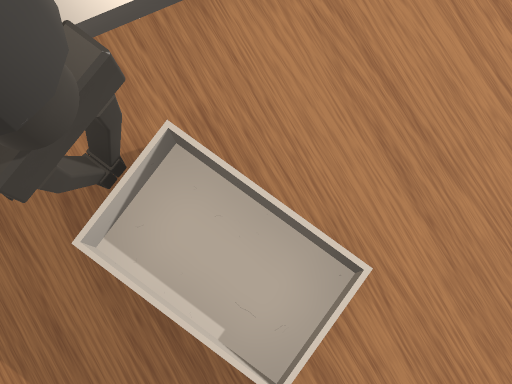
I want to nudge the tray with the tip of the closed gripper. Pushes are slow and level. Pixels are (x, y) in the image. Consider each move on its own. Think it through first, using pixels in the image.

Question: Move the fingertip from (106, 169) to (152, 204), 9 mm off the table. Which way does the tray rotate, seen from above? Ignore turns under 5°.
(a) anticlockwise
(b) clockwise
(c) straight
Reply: Center of mass: (223, 259)
The line of the push goes through the center of mass.
That leaves almost no lever to turn it.
Answer: c

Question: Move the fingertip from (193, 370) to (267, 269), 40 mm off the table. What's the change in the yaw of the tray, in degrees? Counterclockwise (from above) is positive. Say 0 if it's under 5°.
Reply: Center of mass: (223, 259)
Looking along the push, its line passes 29 mm right of the center of mass.
Pushing on the right turns it counterclockwise.
Answer: 29

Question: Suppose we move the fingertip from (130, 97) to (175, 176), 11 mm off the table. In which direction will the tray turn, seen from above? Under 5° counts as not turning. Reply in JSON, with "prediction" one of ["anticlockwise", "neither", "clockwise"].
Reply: Center of mass: (223, 259)
The line of the push goes through the center of mass.
That leaves almost no lever to turn it.
Answer: {"prediction": "neither"}
